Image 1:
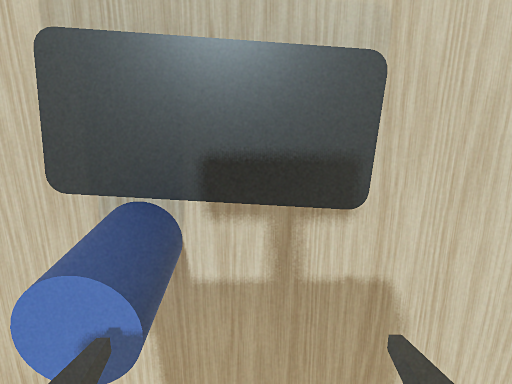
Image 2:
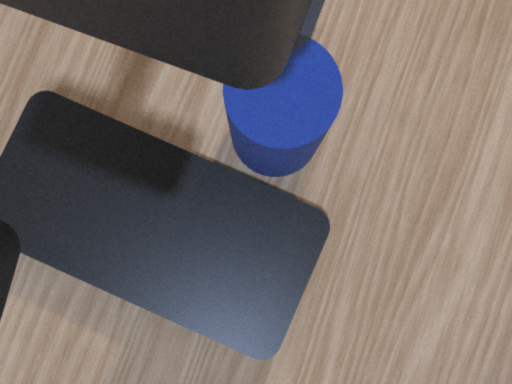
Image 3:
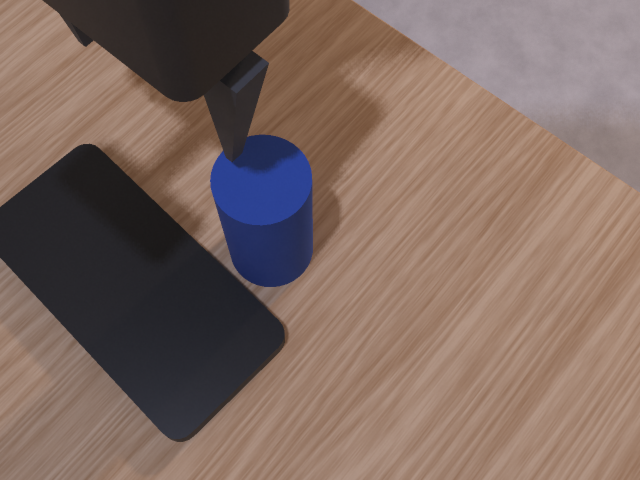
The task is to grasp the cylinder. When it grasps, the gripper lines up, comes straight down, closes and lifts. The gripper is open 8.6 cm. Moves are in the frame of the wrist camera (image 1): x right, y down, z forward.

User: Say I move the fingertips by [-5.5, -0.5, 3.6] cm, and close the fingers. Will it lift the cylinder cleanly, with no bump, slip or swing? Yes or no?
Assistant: Yes
